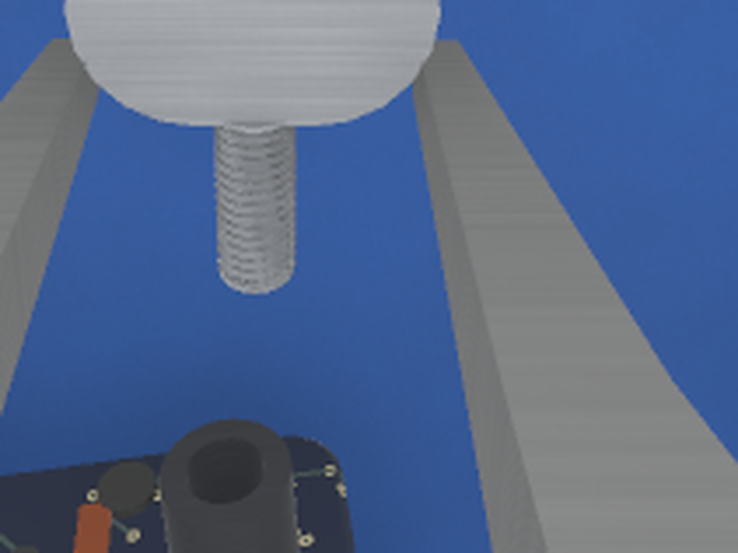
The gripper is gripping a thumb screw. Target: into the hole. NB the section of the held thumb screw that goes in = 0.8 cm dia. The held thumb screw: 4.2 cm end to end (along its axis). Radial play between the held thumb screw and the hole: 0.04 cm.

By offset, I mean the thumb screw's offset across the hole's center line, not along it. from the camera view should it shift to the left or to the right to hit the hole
to the left

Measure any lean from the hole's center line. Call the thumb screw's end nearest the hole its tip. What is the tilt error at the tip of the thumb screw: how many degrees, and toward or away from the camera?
4° away from the camera

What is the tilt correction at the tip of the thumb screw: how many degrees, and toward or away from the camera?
4° toward the camera

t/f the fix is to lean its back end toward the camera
false

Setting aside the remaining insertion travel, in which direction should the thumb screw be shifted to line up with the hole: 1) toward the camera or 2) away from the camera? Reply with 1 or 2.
2

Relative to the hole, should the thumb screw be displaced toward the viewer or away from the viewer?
Away from the viewer

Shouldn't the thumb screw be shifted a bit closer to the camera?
No

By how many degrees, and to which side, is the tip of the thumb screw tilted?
4° to the left

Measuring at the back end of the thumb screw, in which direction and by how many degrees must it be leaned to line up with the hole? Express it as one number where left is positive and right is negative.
+4°

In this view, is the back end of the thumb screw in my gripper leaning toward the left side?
No
